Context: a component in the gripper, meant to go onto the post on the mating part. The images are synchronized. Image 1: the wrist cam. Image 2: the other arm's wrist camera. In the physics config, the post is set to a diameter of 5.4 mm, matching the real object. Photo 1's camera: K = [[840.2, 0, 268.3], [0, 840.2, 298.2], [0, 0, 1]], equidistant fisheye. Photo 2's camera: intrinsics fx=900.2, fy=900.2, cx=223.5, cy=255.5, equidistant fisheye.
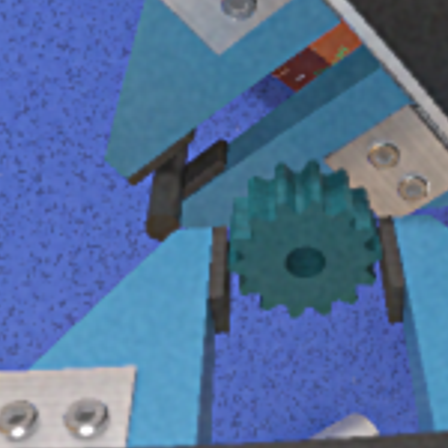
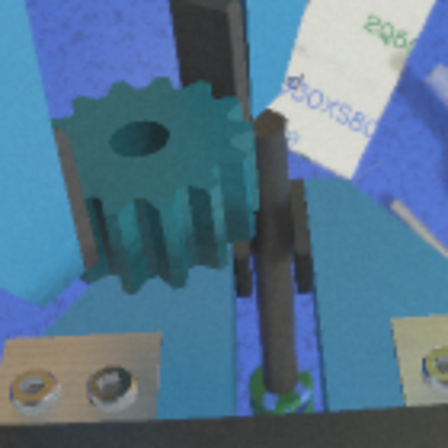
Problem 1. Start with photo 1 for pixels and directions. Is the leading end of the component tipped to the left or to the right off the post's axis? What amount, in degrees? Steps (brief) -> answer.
Leading end at (302,220)
10 mm back along its center line: (305,264)
If it were straight, that would be at (306,263)
The difference has a component of 0.9 px to the left
At about 7.31 px/mm, that's 0.9 / 7.31 = 0.1 mm
Its tail end leans asin(0.1 / 10) = 1° that way, so its leading end points to the right
=> 1 degree right
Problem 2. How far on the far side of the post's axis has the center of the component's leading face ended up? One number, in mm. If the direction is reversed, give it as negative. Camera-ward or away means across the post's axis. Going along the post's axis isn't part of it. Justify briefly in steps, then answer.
Photo 1: leading end at (302,220), post at (162,227)
Photo 2: leading end at (153,216), post at (263,122)
Let g be the gap along the axis, d the offset away from photo 1's camera, and s the offset to the right in photo 1
s ≈ 20.7 mm
In photo 1 it looks -3.8 mm out along the axis: 0.6 g + 0.79 d - 0.11 s = -3.8
In photo 2 it looks -11.4 mm across the axis (right is positive): -0.72 d - 0.7 s = -11.4
Solving: g = 3.1 mm, d = -4.3 mm
=> -4.3
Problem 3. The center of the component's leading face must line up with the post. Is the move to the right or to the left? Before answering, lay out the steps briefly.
Leading end at (302,220), post at (162,227)
Gap along the axis ≈ 2.9 mm
Pushed straight on, it lands at (301,208)
Its miss has a component of 138.9 px to the right
Scale that way ≈ 6.71 px/mm
Offset = 138.9 / 6.71 = 20.7 mm
=> left
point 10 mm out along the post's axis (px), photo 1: (156,270)
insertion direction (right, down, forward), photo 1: [-0.02, -0.67, 0.75]
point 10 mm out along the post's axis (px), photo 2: (257,49)
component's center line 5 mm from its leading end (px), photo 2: (146,177)
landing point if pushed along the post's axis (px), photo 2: (157,237)
